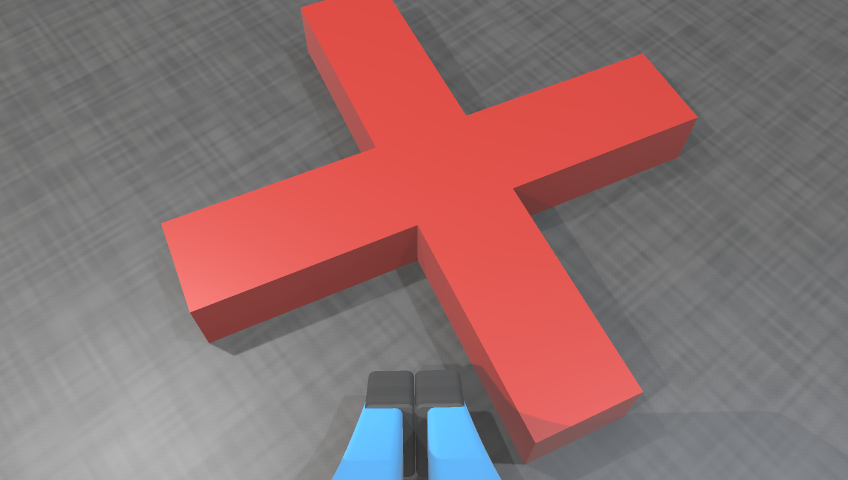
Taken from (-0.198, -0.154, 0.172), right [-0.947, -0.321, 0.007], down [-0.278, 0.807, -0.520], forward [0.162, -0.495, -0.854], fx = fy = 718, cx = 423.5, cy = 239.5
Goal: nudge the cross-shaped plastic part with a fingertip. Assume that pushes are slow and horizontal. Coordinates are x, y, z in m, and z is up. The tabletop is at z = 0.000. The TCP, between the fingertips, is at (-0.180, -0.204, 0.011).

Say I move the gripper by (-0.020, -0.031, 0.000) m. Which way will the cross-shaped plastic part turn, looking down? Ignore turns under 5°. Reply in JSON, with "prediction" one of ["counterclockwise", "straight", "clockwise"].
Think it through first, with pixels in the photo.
The push goes from (414, 403) to (533, 312).
In the photo, it goes mostly right.
The center of mass is at (442, 187). Projected to the push's height, it's at (442, 182).
The push's line passes below the center of mass.
Pushing right, below the center of mass, turns it counterclockwise.
Answer: {"prediction": "counterclockwise"}
